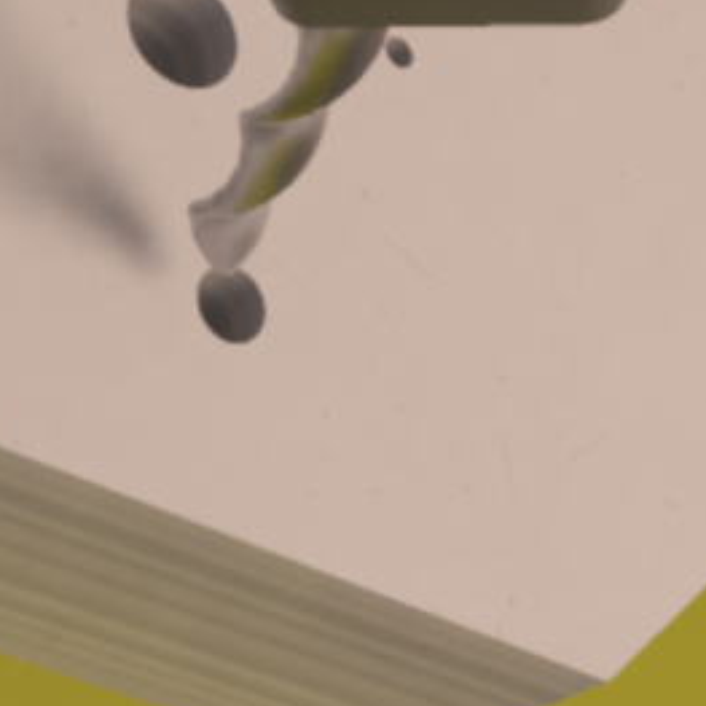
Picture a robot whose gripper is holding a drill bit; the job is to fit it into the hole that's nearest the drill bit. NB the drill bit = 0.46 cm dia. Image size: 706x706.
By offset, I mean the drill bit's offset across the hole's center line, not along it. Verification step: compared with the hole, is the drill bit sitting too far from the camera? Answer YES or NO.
NO

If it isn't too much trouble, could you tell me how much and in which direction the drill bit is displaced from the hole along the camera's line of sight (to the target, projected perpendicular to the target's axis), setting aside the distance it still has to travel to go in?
3.4 mm toward the camera

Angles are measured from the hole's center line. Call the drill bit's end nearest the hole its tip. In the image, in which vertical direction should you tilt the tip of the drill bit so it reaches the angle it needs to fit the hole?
Up

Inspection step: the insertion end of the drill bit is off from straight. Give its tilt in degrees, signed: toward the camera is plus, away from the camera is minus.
-17°

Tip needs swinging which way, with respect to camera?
Toward the camera.

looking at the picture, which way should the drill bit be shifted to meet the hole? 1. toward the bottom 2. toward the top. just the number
1

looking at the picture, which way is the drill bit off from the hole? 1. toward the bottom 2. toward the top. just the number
2
